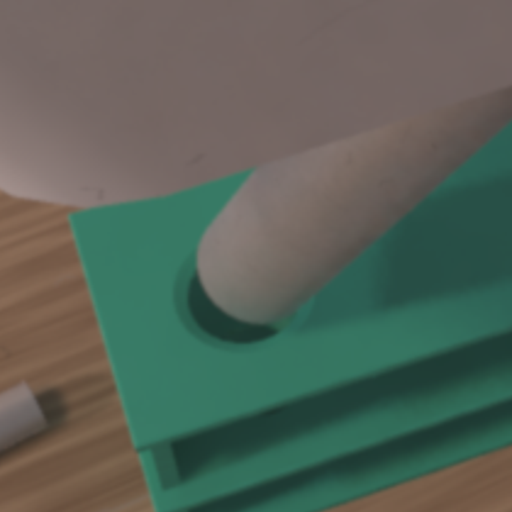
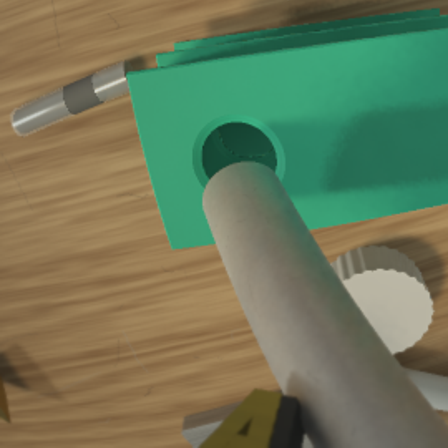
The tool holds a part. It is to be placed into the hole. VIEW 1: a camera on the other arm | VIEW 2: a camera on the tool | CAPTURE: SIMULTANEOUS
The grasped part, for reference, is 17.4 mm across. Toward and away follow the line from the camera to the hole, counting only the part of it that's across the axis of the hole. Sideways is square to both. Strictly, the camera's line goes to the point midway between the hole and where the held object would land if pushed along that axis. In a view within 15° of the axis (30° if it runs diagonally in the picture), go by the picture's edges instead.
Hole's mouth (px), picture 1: (244,289)
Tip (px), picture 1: (256,265)
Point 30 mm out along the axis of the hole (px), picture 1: (230,172)
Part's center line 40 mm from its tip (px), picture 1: (366,150)
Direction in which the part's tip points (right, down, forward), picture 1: [-0.41, 0.38, 0.83]
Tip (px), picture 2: (242,197)
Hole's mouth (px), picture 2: (238,161)
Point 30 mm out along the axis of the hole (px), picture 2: (221,221)
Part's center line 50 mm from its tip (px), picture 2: (350,394)
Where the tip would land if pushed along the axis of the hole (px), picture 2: (247,176)
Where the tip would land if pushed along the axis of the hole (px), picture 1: (260,307)

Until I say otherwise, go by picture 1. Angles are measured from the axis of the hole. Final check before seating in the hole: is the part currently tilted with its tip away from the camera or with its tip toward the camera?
It is tilted with its tip 14° away from the camera.

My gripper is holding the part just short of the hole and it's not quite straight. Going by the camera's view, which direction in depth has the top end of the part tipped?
Toward the camera

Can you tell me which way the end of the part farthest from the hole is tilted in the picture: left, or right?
Right

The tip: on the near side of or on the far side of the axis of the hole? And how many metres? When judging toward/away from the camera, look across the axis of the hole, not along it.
Near side, 0.0034 m

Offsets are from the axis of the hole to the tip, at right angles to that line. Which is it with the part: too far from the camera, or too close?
Too close to the camera, 3.4 mm.

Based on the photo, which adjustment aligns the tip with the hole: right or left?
Left

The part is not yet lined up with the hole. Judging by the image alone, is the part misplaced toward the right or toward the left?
Toward the right
